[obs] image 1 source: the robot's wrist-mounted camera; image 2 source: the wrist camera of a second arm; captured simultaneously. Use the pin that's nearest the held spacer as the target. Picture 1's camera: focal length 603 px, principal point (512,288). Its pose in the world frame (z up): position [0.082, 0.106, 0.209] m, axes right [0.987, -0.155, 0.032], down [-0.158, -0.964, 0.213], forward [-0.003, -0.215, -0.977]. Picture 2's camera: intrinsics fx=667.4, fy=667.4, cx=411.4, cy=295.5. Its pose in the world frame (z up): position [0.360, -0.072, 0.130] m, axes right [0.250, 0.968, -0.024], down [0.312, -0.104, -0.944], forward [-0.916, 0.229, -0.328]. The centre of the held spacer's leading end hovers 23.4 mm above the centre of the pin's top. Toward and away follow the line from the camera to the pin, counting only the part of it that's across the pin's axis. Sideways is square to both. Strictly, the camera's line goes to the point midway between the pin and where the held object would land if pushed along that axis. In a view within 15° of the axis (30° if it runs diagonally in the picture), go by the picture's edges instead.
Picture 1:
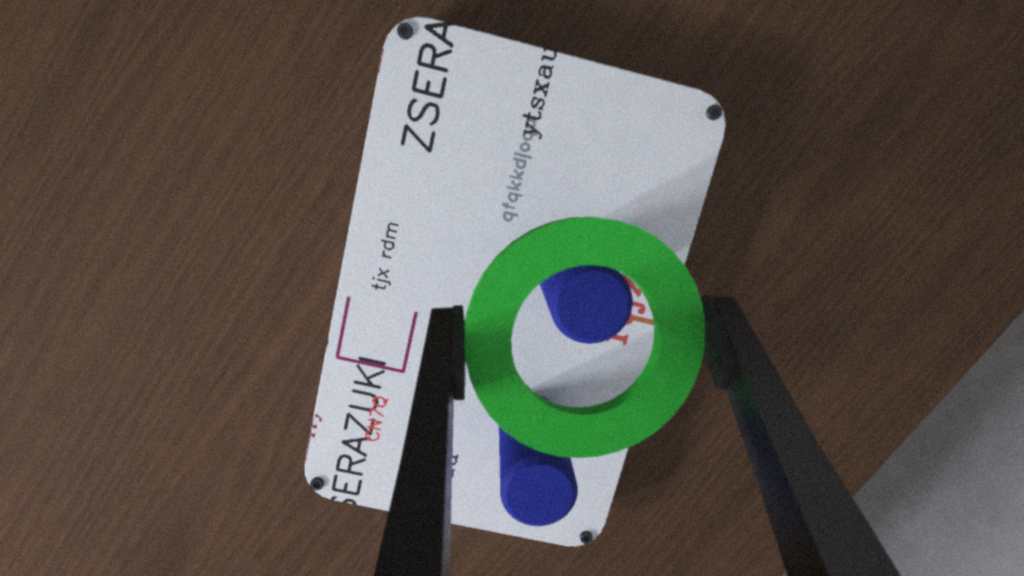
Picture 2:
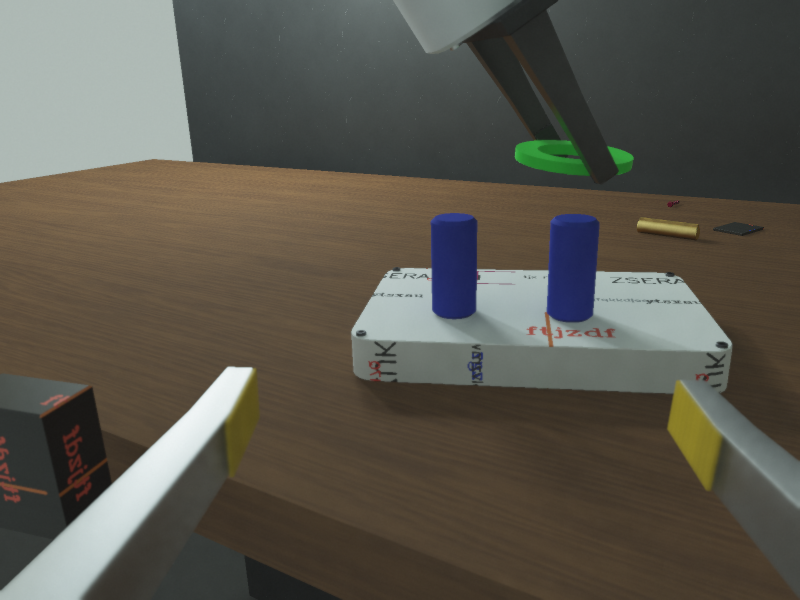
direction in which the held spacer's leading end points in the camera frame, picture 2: [-0.05, 0.91, 0.41]
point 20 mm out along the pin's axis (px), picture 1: (607,328)
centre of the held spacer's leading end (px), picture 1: (582,336)
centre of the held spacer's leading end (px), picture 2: (572,162)
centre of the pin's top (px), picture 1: (592,305)
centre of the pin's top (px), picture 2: (575,218)
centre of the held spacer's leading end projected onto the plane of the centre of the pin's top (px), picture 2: (569,215)
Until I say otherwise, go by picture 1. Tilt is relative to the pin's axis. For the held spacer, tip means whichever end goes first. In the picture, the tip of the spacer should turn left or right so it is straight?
right
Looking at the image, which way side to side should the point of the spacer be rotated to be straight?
Right
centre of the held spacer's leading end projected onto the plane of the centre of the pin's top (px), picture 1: (568,308)
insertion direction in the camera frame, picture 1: [-0.03, -0.21, 0.98]
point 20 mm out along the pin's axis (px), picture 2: (577,172)
